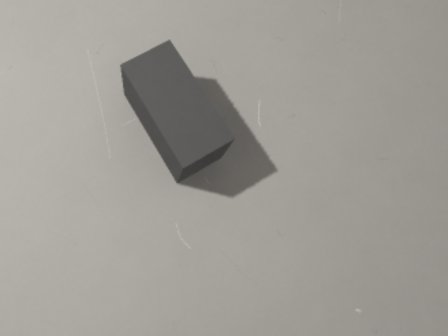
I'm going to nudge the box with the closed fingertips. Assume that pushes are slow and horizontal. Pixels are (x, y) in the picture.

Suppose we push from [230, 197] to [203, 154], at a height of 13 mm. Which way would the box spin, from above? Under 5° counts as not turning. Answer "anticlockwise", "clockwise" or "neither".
neither
